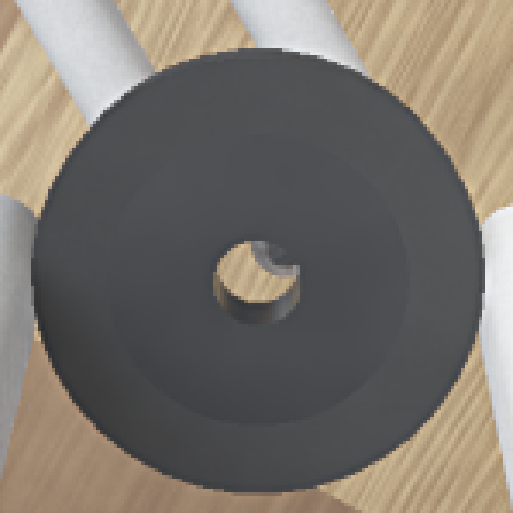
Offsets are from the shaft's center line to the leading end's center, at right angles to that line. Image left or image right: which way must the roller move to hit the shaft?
Image right
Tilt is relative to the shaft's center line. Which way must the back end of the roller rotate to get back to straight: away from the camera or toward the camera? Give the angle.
Away from the camera, 3°
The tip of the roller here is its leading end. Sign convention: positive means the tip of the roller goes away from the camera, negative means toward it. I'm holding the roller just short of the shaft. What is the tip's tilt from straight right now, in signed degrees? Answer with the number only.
3
